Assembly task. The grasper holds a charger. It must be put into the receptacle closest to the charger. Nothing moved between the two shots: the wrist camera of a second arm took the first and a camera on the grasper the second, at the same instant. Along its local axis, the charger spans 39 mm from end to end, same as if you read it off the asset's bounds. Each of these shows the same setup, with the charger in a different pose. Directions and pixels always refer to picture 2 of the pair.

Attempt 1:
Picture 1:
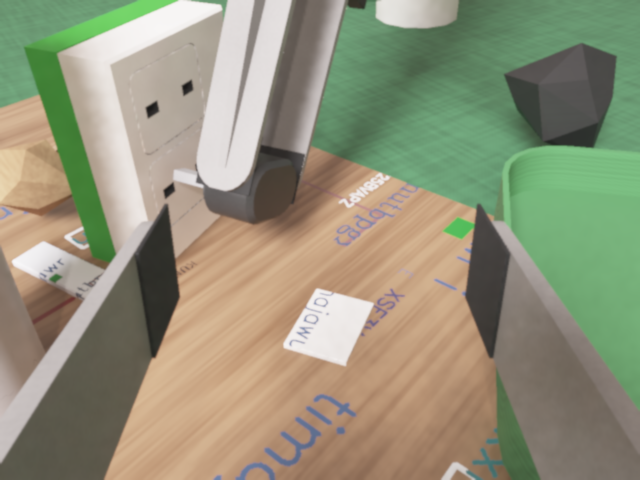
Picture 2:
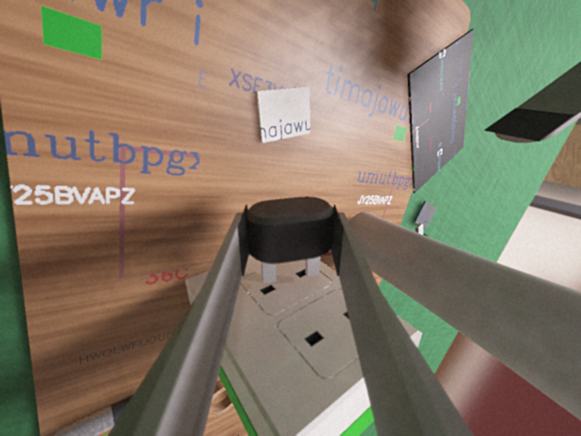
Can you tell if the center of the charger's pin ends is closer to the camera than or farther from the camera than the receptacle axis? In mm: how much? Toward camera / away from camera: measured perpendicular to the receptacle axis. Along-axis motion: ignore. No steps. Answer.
Closer, 3.8 mm
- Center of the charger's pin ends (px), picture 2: x=291, y=277
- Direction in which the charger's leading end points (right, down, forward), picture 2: [0.01, 0.90, 0.43]
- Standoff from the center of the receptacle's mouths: 5.4 mm

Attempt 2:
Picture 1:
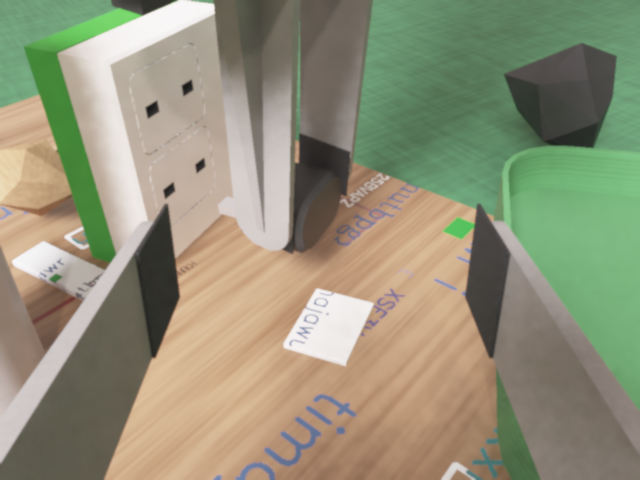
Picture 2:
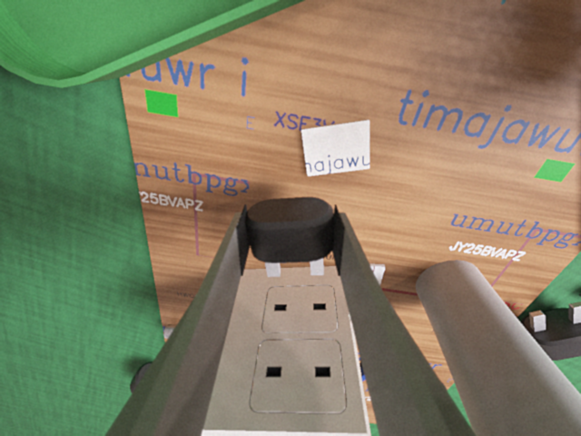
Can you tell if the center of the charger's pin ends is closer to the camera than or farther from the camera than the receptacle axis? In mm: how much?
Farther, 0.1 mm
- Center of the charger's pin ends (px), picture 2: x=295, y=273
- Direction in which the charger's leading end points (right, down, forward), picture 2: [0.10, 0.84, 0.53]
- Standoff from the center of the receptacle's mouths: 25.4 mm
